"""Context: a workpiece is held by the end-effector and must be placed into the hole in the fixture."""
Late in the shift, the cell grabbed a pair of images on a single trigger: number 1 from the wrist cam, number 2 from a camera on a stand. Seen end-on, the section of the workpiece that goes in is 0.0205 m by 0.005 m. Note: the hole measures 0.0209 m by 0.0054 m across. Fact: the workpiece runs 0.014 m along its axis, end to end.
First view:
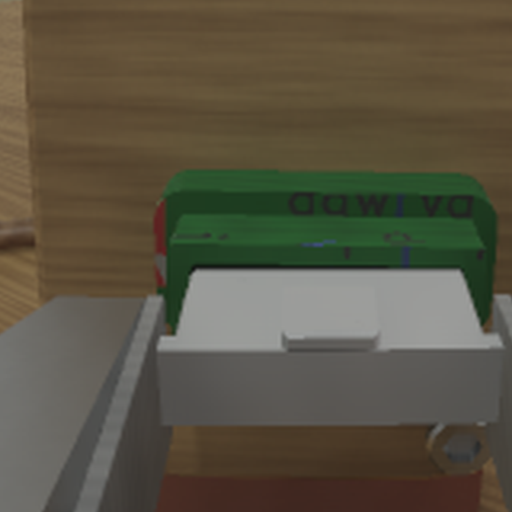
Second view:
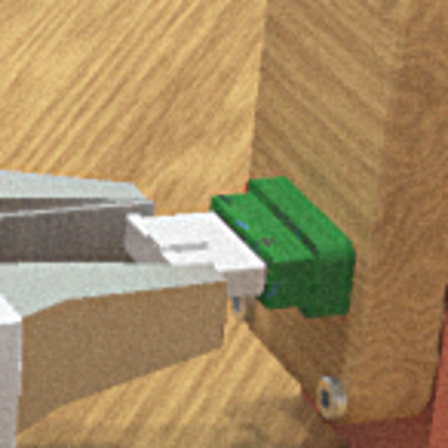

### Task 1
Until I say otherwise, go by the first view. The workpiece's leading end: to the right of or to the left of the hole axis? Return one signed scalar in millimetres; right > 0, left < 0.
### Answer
0

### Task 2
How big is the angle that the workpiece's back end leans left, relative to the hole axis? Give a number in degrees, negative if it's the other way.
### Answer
0
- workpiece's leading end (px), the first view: (326, 299)
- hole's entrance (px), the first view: (327, 298)
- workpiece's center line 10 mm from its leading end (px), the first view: (329, 358)
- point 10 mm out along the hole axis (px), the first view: (329, 357)
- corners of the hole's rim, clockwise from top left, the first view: (189, 263), (465, 267), (460, 331), (191, 327)
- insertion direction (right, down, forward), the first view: [0.00, -0.31, 0.95]
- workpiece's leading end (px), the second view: (238, 252)
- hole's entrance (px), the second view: (239, 252)
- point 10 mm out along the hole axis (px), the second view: (179, 258)
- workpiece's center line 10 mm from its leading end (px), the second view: (178, 258)
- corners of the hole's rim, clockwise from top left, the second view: (213, 207), (268, 265), (265, 297), (210, 239)
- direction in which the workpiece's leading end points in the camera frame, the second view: [0.88, -0.11, 0.46]
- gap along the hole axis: 0 mm
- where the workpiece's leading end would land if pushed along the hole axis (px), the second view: (239, 252)
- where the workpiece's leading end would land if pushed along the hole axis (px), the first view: (326, 298)

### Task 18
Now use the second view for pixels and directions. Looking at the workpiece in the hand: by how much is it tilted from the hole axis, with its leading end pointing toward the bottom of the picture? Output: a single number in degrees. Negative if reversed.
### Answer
0
